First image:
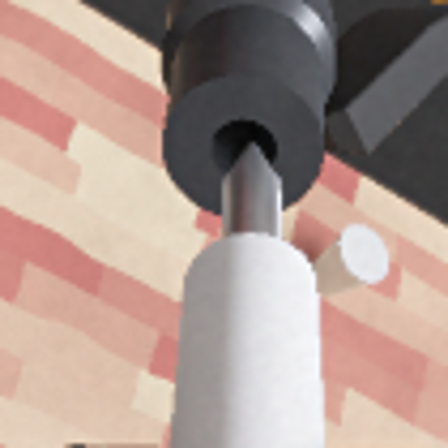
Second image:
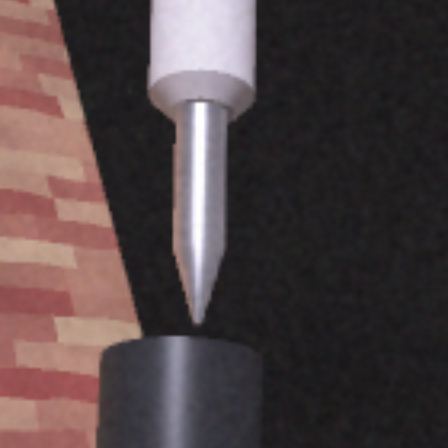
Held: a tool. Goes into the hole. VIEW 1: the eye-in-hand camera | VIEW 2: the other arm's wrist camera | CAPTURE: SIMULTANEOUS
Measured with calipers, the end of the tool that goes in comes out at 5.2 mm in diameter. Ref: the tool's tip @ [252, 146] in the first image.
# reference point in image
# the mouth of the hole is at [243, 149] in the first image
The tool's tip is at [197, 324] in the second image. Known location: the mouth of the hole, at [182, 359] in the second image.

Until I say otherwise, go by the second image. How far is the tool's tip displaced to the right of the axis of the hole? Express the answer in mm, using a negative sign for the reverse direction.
+1.4

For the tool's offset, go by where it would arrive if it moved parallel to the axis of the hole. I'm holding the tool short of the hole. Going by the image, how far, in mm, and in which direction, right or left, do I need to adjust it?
1.4 mm, left

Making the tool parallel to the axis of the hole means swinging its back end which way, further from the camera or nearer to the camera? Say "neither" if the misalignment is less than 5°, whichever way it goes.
neither

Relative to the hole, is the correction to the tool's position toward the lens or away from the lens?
Away from the lens

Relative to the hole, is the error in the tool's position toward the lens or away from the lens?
Toward the lens

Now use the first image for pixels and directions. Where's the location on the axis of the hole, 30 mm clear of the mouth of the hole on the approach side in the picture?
[232, 332]

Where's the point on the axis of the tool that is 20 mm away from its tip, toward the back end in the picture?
[250, 262]

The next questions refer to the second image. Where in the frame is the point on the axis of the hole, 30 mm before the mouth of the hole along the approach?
[190, 80]

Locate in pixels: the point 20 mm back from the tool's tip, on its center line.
[201, 132]

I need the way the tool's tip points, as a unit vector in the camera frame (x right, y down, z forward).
[-0.01, 0.97, -0.23]

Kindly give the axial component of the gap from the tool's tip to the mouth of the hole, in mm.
3.1

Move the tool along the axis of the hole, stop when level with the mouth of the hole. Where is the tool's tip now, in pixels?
[196, 354]

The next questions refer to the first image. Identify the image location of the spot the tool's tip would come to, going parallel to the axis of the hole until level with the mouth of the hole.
[253, 130]

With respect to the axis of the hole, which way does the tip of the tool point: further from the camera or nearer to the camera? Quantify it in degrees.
0°

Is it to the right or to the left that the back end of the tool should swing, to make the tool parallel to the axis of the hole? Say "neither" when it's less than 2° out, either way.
neither
